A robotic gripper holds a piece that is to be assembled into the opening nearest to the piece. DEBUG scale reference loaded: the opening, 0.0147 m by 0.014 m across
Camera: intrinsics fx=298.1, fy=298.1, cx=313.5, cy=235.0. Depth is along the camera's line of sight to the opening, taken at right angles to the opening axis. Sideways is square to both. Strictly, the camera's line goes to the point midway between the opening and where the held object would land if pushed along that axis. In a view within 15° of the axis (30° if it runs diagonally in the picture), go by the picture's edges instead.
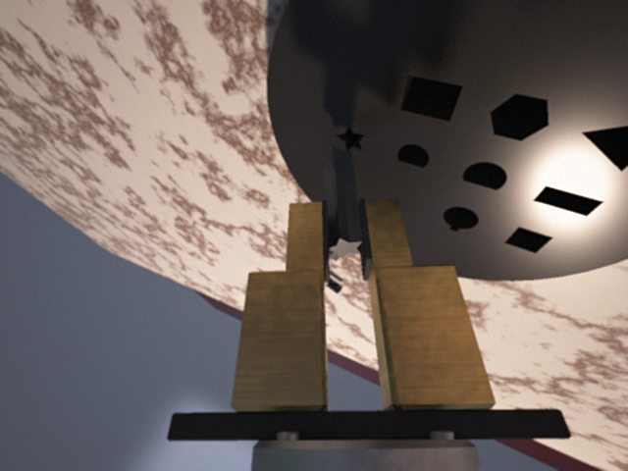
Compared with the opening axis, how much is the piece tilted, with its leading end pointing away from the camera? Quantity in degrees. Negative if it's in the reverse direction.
13

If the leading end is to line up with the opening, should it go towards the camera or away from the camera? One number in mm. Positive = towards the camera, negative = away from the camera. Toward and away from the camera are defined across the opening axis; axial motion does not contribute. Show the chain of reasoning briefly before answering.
Leading end at (338,157), opening at (350,139)
Gap along the axis ≈ 14.1 mm
Pushed straight in, it lands at (350,139)
Its miss has a component of 0.0 px towards the camera
Scale that way ≈ 1.53 px/mm
Offset = 0.0 / 1.53 = 0.0 mm
Answer: 0.0

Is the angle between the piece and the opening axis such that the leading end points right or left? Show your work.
Leading end at (338,157)
50 mm back along its center line: (345,245)
If it were straight, that would be at (285,235)
The difference has a component of 53.3 px right
At about 2.54 px/mm, that's 53.3 / 2.54 = 21.0 mm
Its tail end leans asin(21.0 / 50) = 25° that way, so its leading end points left
Answer: left

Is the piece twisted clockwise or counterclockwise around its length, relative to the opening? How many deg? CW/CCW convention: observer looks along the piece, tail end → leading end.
counterclockwise, 1°

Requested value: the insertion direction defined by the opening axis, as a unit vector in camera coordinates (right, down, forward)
[0.46, -0.75, 0.47]

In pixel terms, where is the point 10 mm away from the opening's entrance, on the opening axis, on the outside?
(342,152)

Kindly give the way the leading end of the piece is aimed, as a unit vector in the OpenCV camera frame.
[0.00, -0.83, 0.56]
